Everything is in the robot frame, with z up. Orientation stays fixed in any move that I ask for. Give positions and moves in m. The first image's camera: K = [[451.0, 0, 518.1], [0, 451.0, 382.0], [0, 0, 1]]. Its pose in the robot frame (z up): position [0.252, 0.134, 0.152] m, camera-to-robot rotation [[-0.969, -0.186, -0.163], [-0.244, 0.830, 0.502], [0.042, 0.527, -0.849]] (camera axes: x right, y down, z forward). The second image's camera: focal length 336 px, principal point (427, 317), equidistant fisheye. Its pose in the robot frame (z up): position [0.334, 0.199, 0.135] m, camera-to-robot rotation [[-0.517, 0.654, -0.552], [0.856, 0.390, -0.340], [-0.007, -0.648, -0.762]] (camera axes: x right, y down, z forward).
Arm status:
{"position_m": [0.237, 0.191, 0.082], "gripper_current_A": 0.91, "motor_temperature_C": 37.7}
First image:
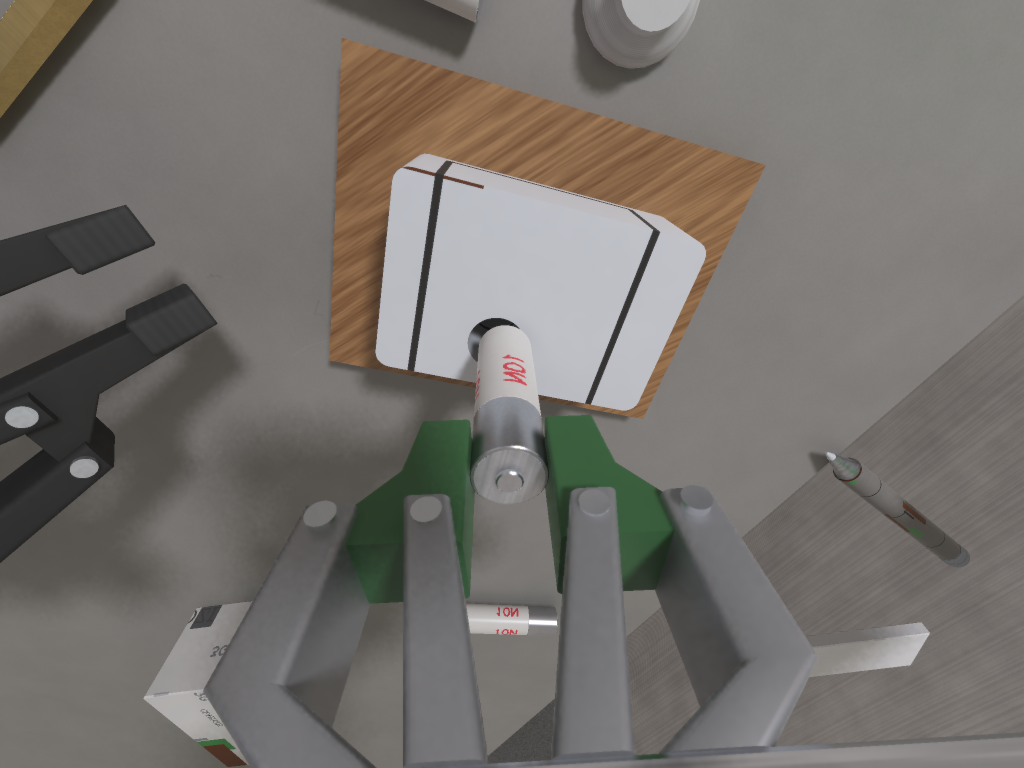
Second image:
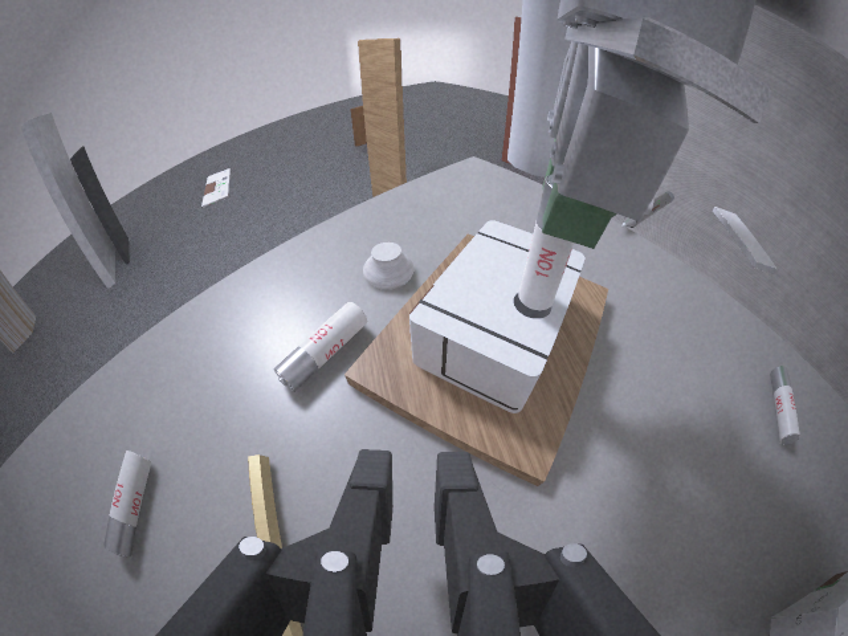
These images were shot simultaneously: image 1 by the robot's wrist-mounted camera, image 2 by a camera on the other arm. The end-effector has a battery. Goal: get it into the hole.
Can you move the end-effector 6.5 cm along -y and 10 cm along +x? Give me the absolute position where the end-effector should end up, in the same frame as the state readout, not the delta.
[0.337, 0.126, 0.082]
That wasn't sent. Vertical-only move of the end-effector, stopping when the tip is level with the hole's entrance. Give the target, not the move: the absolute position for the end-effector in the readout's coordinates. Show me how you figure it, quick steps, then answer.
Now at [0.237, 0.191, 0.082]
Move by [0.000, 0.000, -0.001]
x: 0.237 + 0.000 = 0.237
y: 0.191 + 0.000 = 0.191
z: 0.082 - 0.001 = 0.081
So: [0.237, 0.191, 0.081]
